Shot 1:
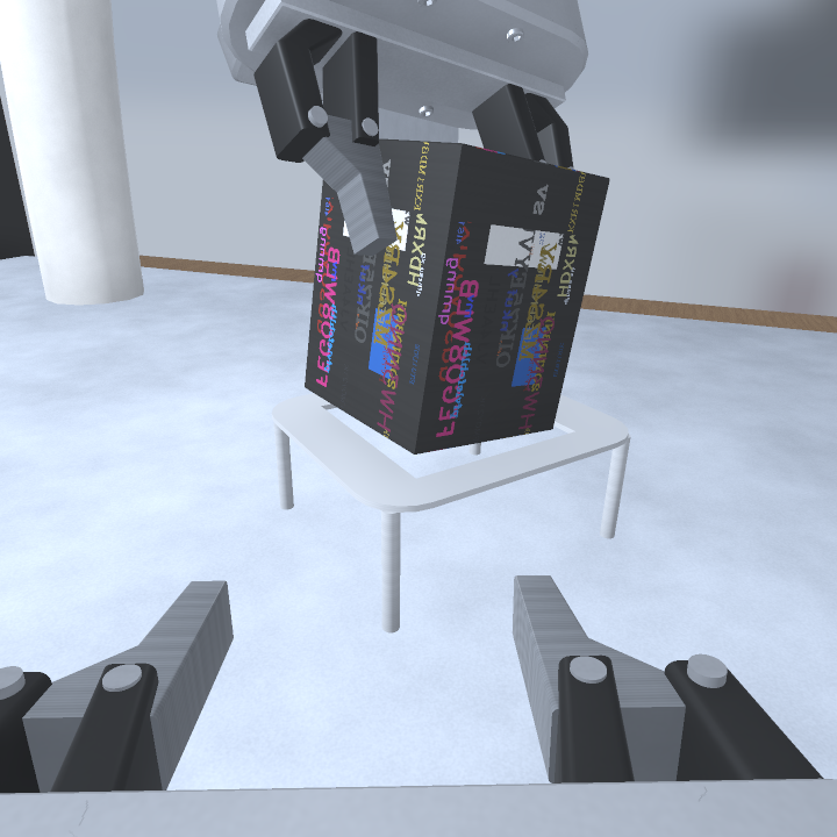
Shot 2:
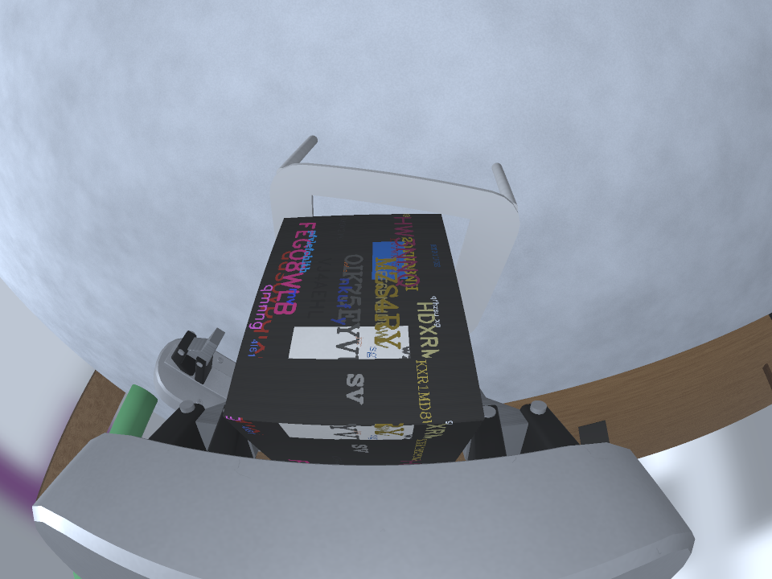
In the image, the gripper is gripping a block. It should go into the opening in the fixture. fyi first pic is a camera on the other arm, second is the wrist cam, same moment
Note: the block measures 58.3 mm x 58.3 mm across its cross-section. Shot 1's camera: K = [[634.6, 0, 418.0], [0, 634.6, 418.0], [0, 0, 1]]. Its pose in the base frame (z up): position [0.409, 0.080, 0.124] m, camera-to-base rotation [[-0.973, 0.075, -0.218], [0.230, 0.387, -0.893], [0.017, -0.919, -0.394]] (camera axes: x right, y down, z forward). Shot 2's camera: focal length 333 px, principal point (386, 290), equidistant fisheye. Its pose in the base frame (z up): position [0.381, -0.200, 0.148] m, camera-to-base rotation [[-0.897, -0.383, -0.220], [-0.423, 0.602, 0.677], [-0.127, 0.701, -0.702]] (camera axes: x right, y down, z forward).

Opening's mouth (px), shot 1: (443, 418)
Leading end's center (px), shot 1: (427, 408)
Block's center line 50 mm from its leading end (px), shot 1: (451, 253)
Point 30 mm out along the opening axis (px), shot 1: (446, 331)
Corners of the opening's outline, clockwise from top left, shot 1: (321, 406), (462, 376), (575, 431), (416, 478)
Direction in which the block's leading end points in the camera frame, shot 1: [-0.14, 0.93, 0.33]
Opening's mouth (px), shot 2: (383, 266)
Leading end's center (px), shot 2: (365, 272)
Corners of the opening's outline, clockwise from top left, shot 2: (311, 195), (471, 219), (438, 322), (317, 302)
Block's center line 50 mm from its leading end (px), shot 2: (361, 378)
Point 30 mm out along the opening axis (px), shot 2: (372, 319)
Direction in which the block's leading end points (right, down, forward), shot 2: [-0.01, -0.72, 0.69]
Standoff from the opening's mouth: 0.0050 m
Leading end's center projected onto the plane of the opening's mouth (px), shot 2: (367, 264)
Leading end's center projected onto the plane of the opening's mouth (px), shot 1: (427, 422)

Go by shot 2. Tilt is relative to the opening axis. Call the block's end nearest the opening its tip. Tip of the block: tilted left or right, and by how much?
Left by 8°

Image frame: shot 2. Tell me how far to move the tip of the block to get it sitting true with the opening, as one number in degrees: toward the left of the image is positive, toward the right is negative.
-8°

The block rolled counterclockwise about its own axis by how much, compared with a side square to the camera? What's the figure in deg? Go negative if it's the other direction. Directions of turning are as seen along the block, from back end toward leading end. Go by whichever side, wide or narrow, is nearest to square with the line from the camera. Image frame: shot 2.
5

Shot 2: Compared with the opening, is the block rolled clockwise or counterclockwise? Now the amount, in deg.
Counterclockwise, 6°
